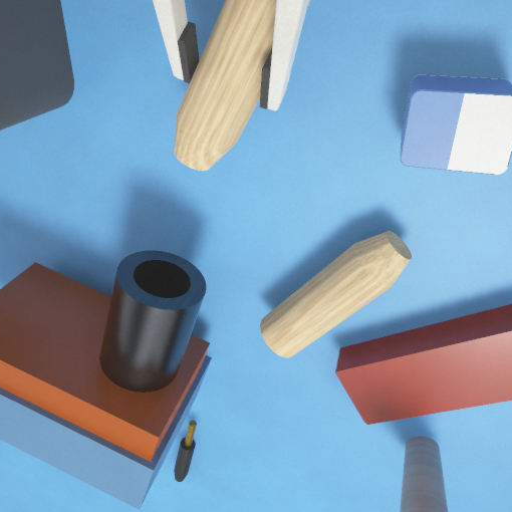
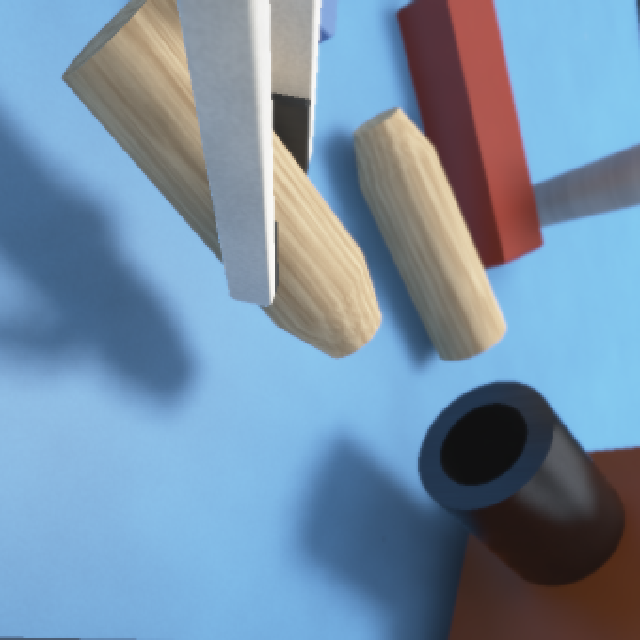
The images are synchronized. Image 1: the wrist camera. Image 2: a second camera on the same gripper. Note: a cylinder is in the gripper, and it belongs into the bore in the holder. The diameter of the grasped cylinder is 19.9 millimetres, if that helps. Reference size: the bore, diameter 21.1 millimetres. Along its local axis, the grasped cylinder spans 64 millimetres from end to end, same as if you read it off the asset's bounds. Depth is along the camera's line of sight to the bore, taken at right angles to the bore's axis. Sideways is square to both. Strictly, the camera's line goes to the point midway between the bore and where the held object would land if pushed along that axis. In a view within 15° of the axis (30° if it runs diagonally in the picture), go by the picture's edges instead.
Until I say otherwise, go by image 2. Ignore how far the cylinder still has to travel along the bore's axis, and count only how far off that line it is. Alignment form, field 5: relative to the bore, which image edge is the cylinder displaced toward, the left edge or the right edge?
Left edge
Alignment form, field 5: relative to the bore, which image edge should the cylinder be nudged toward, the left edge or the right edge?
Right edge
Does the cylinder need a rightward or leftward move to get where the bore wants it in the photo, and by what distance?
Rightward, 4 mm
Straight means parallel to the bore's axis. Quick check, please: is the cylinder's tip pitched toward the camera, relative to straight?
Yes
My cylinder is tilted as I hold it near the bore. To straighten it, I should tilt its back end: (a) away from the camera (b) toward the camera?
b
